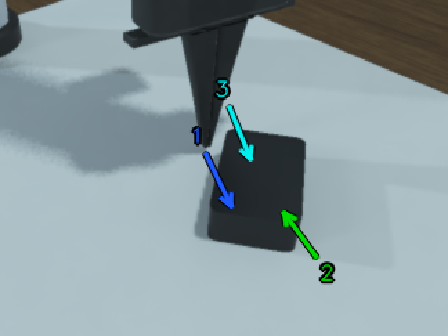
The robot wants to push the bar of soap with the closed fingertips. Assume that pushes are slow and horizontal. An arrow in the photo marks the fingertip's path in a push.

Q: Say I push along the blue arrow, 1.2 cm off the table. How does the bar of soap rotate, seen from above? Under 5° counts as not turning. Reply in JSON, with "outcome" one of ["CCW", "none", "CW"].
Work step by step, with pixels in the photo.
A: The push goes from [205, 154] to [231, 206].
In the photo, it goes mostly down.
The center of mass is at [258, 186].
The push's line passes left of the center of mass.
Pushing down, left of the center of mass, turns it counterclockwise.
Answer: {"outcome": "CCW"}
